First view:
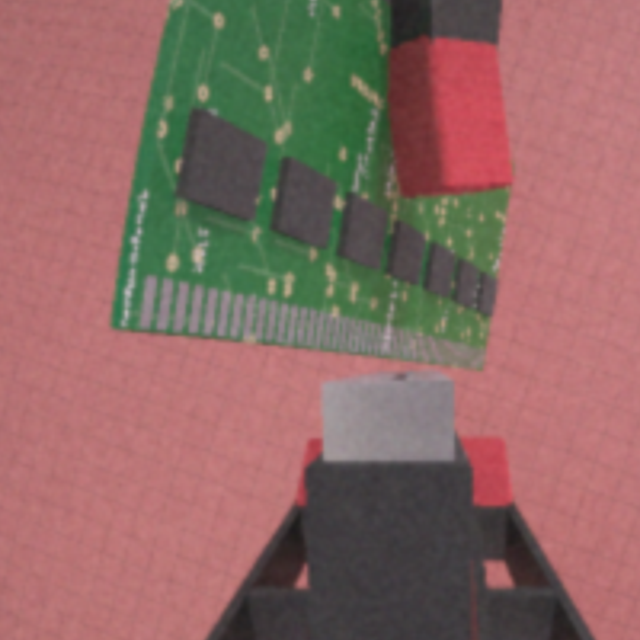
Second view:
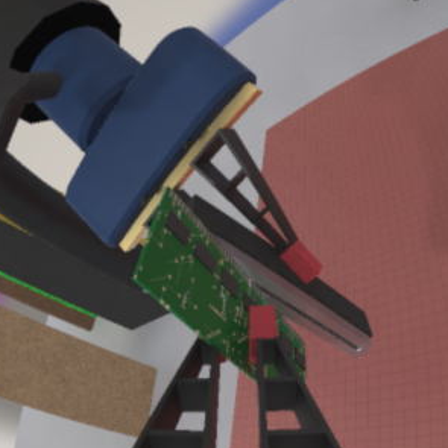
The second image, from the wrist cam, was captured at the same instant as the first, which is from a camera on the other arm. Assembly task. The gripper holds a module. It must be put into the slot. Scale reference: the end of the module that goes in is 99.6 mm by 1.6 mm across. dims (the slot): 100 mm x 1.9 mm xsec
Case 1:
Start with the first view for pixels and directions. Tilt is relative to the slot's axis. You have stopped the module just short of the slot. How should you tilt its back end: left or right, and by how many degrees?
Left, 9°
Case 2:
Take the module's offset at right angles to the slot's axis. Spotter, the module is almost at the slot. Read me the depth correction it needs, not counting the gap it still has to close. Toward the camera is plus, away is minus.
-25.3 mm
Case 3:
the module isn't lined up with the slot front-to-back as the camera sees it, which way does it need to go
back, away from the camera
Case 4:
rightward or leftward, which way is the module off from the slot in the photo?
leftward
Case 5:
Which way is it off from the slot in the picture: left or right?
Left
